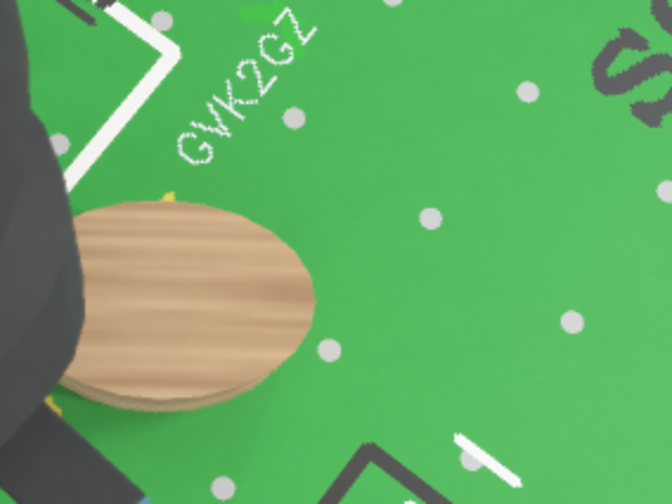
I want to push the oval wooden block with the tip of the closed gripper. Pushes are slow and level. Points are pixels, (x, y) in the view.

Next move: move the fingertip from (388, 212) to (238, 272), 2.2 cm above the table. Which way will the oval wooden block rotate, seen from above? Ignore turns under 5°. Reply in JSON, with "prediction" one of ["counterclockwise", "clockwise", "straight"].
{"prediction": "straight"}
